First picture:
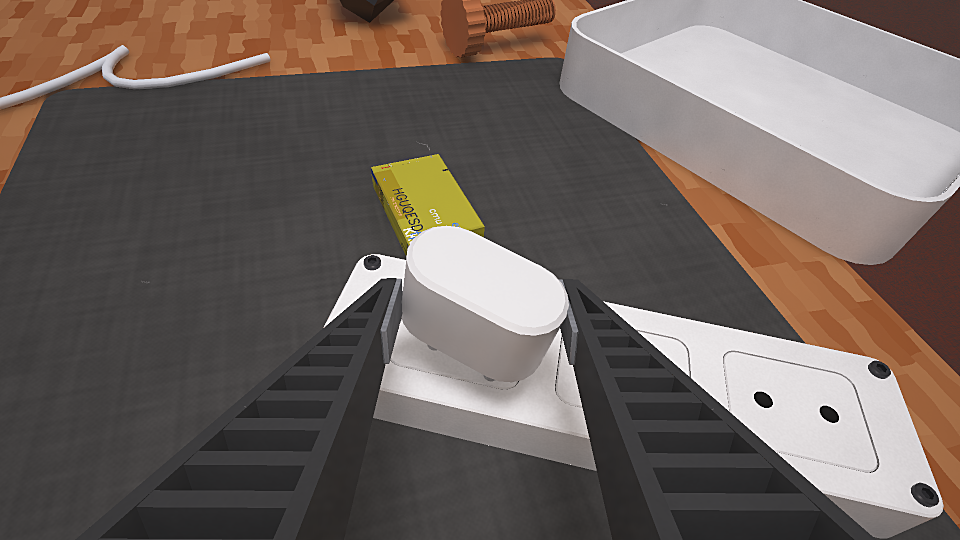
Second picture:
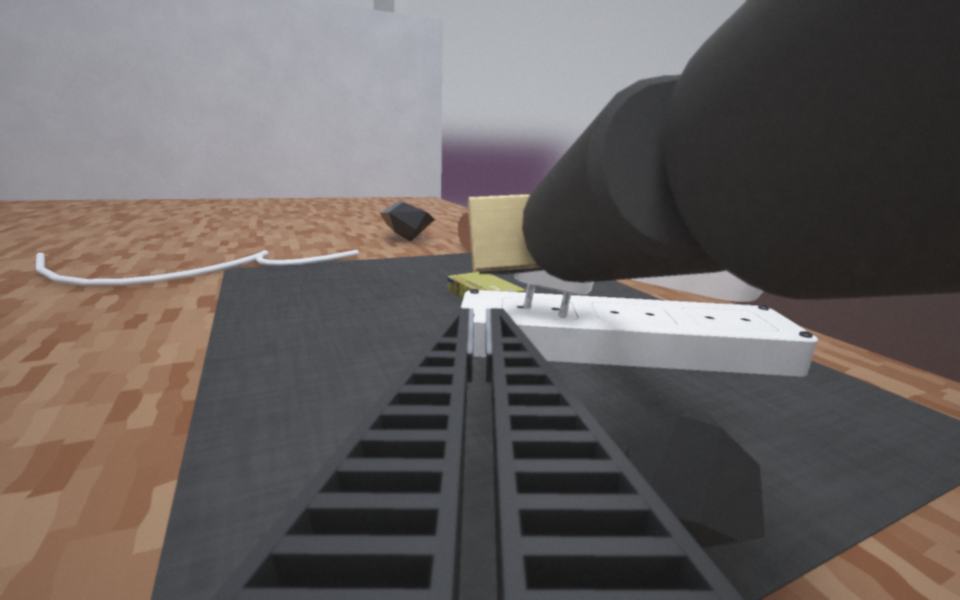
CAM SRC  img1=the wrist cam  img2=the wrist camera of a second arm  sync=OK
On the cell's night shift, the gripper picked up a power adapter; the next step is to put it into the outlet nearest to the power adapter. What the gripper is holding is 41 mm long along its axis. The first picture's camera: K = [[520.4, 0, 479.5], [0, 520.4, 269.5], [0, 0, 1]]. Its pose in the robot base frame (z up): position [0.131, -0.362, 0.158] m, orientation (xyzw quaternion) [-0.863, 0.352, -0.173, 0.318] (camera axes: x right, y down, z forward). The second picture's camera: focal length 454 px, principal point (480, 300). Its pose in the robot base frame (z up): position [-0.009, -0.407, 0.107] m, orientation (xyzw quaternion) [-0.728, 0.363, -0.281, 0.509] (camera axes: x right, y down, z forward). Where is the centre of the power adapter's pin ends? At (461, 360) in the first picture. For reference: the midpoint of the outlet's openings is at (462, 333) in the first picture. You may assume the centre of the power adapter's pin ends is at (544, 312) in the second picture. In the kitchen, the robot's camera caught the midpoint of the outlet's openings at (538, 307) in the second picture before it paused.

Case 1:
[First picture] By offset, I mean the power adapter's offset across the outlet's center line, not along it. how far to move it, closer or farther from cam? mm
farther, 11 mm
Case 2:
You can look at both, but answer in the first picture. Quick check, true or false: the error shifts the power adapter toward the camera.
True
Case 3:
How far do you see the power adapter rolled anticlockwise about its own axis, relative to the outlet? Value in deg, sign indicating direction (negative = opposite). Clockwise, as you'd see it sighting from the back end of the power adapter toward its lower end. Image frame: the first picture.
-14.3
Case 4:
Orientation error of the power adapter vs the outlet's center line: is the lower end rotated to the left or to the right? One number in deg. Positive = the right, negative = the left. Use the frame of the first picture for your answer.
-6.2
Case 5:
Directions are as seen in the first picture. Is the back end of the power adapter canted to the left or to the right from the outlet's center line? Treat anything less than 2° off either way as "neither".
right
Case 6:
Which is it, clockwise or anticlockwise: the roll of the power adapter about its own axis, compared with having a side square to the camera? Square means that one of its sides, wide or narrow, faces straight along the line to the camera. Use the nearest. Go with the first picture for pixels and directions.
clockwise
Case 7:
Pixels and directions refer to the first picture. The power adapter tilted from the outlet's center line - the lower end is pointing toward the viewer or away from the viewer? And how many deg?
2.4° away
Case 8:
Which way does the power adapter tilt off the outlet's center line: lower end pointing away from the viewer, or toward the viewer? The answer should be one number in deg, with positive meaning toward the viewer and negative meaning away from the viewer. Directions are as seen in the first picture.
-2.4
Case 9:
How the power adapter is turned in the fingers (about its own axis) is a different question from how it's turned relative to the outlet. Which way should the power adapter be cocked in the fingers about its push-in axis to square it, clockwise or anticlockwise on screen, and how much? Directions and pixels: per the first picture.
anticlockwise, 26.4°
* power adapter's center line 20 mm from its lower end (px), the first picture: (473, 323)
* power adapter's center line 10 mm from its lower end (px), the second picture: (548, 294)
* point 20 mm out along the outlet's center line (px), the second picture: (541, 272)
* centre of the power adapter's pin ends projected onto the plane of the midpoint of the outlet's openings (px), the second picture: (544, 314)
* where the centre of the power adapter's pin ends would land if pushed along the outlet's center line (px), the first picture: (461, 362)
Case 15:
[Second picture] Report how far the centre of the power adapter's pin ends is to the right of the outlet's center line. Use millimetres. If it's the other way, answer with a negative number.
3
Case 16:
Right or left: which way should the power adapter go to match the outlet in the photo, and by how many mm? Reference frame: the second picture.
Left, 3 mm
